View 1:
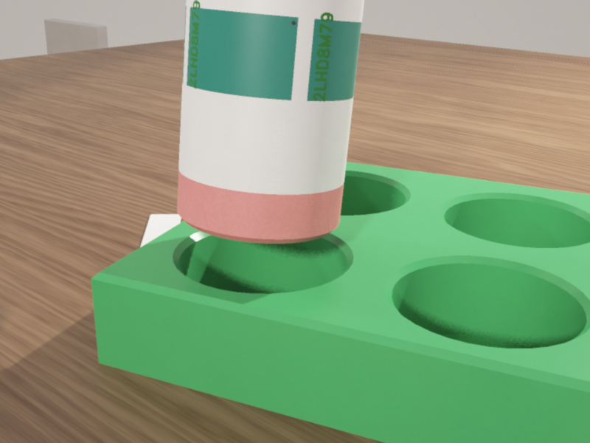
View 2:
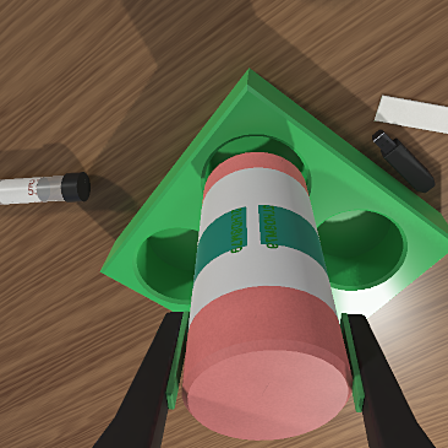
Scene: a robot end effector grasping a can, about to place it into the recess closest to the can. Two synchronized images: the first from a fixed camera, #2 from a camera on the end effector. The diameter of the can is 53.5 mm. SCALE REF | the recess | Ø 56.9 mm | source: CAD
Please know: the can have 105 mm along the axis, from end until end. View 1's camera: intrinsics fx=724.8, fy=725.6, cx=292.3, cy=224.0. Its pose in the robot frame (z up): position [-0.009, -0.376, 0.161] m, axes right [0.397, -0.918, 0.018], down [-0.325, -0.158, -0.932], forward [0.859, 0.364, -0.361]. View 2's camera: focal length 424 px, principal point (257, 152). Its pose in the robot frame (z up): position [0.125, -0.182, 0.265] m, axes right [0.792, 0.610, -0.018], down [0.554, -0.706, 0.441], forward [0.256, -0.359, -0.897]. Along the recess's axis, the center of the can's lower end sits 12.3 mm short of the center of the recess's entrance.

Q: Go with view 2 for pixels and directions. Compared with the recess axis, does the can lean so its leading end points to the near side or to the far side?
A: Near side
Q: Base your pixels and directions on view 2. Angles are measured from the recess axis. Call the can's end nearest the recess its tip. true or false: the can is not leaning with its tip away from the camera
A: true
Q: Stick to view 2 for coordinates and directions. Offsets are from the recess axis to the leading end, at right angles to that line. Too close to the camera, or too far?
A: Too close.
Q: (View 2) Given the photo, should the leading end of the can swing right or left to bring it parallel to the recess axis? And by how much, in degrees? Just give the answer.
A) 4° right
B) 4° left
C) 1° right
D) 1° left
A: A
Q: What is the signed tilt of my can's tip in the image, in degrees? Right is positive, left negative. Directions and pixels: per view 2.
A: -4°
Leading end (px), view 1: (258, 219)
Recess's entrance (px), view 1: (263, 253)
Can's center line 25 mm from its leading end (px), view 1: (264, 145)
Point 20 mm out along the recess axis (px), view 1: (263, 197)
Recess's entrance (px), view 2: (256, 185)
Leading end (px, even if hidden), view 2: (255, 194)
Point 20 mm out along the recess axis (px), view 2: (255, 205)
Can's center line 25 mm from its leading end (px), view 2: (257, 226)
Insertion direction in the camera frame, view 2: [0.02, -0.44, 0.90]
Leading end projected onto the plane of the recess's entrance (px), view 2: (256, 182)
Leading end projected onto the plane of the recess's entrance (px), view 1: (258, 253)
